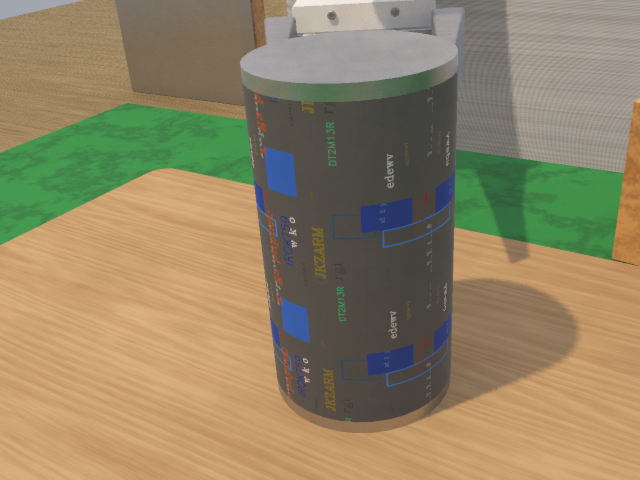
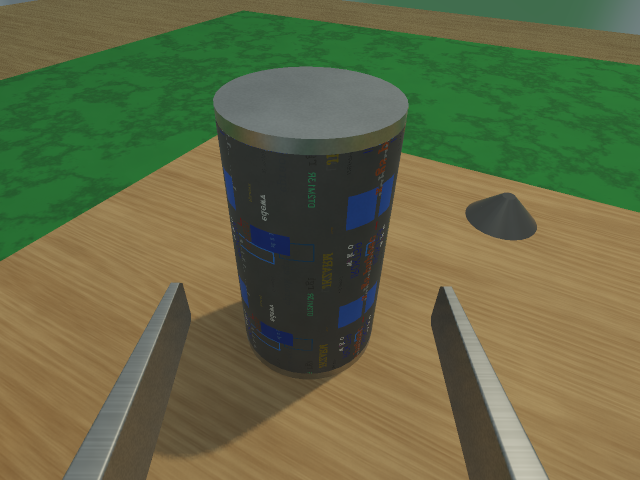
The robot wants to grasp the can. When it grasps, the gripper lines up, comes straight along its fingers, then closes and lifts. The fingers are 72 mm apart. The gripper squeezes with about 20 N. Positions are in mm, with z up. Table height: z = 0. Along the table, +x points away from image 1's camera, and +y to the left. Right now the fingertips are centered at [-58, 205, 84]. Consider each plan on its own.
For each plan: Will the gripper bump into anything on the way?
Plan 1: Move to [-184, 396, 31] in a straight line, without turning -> Yes.
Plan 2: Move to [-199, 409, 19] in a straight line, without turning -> Yes.
